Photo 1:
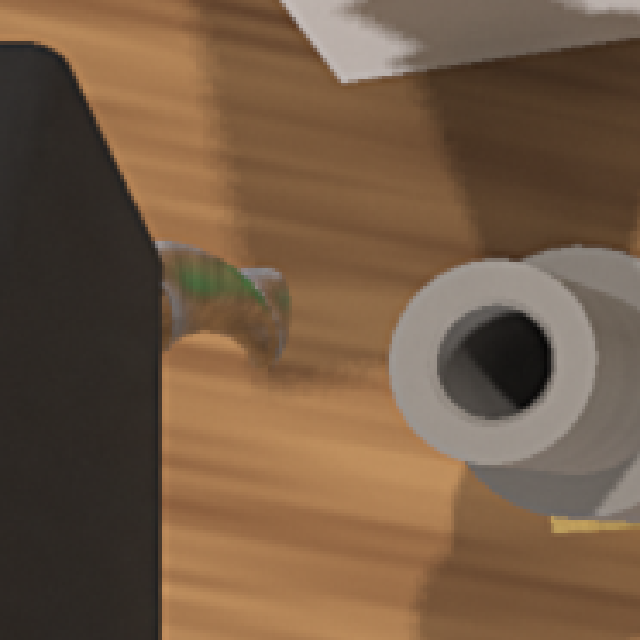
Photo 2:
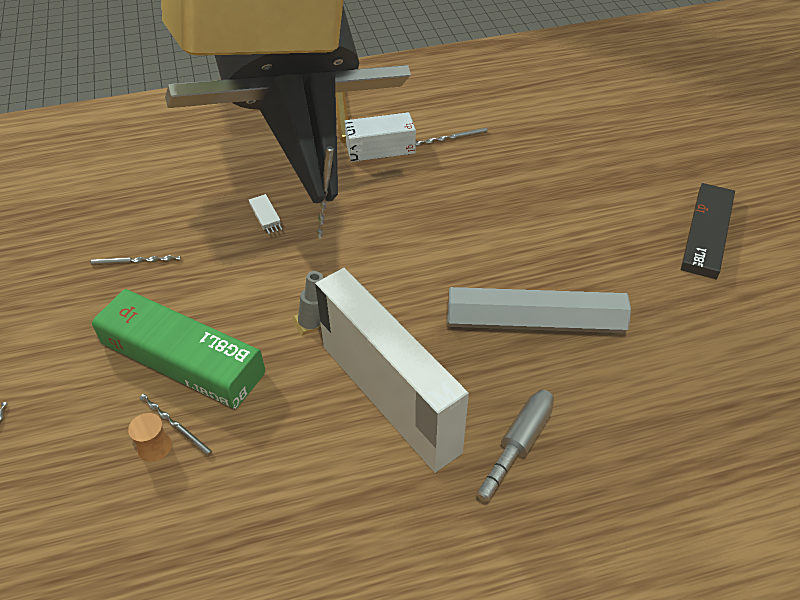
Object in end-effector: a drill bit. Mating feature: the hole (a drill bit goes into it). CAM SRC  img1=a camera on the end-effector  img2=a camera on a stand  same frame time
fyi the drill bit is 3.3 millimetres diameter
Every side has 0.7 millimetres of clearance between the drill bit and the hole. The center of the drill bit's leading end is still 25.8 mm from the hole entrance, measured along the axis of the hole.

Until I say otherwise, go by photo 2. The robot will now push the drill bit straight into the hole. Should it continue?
Yes. It's lined up and straight, so push it straight in.

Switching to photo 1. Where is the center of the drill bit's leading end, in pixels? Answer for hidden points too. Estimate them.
[267, 320]

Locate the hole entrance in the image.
[492, 361]

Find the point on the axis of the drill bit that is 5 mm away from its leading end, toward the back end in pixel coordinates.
[207, 307]

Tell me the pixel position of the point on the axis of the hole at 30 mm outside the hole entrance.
[214, 295]

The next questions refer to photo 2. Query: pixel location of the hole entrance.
[314, 276]

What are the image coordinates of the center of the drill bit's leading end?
[319, 236]

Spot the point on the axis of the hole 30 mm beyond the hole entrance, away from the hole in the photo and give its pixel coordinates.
[320, 230]

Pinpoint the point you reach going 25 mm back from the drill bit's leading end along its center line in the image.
[324, 194]

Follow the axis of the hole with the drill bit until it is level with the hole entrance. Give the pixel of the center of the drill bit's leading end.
[314, 276]

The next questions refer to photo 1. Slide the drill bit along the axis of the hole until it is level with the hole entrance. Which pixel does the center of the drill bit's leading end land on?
[495, 372]
